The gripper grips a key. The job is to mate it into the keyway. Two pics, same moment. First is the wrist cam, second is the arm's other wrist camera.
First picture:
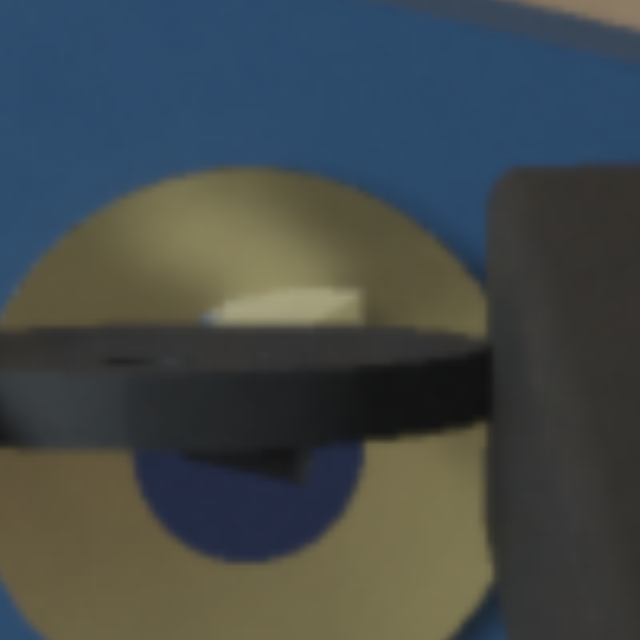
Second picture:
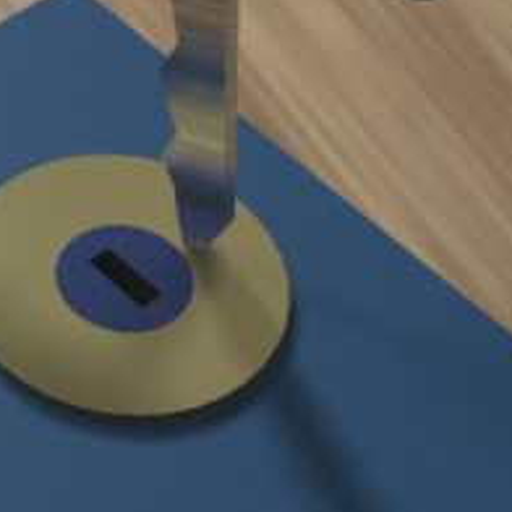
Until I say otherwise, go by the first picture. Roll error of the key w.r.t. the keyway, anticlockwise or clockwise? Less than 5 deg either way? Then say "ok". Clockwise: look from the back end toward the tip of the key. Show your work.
Across its tip, its midline runs from (308, 289) to (309, 328)
Matched to the keyway, that would run from (313, 289) to (304, 327)
So it's rolled about 15° anticlockwise
Final answer: anticlockwise
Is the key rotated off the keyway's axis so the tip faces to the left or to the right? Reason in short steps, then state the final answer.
Tip at (309, 308)
50 mm back along its center line: (150, 398)
If it were straight, that would be at (417, 486)
The difference has a component of 264.2 px to the left
At about 24.71 px/mm, that's 264.2 / 24.71 = 10.7 mm
Its back end leans asin(10.7 / 50) = 12° that way, so its tip points to the right
Final answer: right
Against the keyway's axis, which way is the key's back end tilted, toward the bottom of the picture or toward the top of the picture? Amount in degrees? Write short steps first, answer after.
Tip at (309, 308)
50 mm back along its center line: (150, 398)
If it were straight, that would be at (417, 486)
The difference has a component of 83.4 px toward the top of the picture
At about 24.44 px/mm, that's 83.4 / 24.44 = 3.4 mm
Its back end leans asin(3.4 / 50) = 4° that way, so its tip points toward the bottom of the picture
Final answer: 4 deg up
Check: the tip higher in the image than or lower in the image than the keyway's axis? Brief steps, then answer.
Tip at (309, 308), keyway at (248, 448)
Gap along the axis ≈ 0.4 mm
Pushed straight in, it lands at (308, 307)
Its miss has a component of 140.7 px toward the top of the picture
Scale that way ≈ 18.73 px/mm
Offset = 140.7 / 18.73 = 7.5 mm
Final answer: higher
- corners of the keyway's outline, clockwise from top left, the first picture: (190, 410), (317, 439), (305, 486), (179, 457)
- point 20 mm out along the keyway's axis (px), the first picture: (278, 522)
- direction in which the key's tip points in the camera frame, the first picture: [0.18, -0.04, 0.98]
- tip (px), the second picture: (198, 240)
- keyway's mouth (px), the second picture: (124, 277)
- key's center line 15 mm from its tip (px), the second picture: (197, 99)
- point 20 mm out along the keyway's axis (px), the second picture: (153, 114)
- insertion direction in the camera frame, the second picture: [-0.15, 0.54, 0.83]
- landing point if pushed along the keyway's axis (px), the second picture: (197, 243)
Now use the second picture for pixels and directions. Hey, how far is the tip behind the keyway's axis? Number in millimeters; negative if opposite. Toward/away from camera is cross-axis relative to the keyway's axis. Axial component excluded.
+5.7
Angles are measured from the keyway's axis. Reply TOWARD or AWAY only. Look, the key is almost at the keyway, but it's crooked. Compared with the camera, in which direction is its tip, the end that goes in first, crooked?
TOWARD
